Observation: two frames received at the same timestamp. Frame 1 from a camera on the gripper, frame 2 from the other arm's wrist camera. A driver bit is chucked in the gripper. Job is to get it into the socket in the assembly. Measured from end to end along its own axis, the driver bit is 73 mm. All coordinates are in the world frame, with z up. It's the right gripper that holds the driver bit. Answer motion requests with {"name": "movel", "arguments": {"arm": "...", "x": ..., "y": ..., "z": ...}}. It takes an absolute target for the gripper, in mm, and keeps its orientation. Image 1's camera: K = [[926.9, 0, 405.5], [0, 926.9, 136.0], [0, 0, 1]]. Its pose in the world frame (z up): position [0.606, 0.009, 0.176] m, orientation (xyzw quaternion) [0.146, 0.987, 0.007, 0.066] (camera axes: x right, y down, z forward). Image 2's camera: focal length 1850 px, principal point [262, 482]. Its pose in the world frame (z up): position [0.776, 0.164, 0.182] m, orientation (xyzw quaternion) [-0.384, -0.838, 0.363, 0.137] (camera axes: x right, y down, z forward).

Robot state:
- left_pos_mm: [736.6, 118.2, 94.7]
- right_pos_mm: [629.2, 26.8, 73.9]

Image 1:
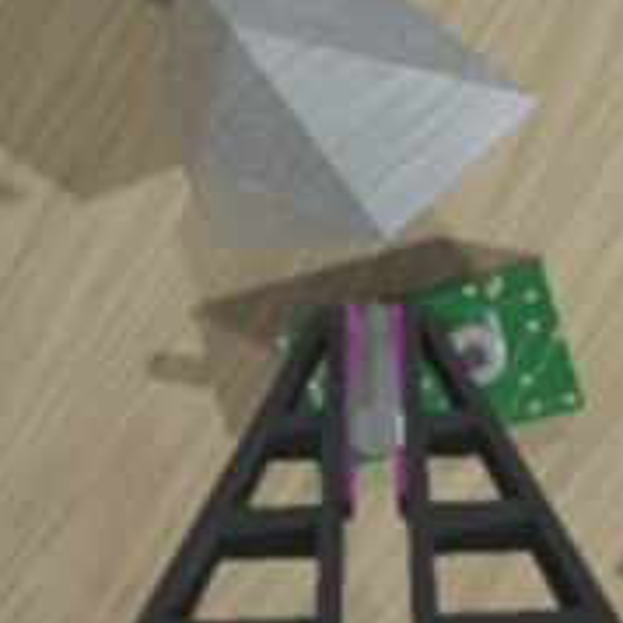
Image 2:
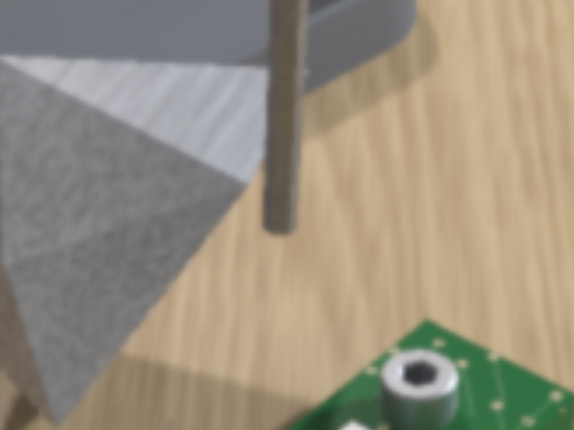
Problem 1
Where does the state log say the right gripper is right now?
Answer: [629.2, 26.8, 73.9]
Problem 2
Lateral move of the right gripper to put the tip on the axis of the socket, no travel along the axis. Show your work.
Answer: Now at [629.2, 26.8, 73.9]
Move by [-9.6, 15.3, 0.0]
x: 629.2 - 9.6 = 619.6
y: 26.8 + 15.3 = 42.1
z: 73.9 + 0.0 = 73.9
Final answer: {"name": "movel", "arguments": {"arm": "right", "x": 619.6, "y": 42.1, "z": 73.9}}
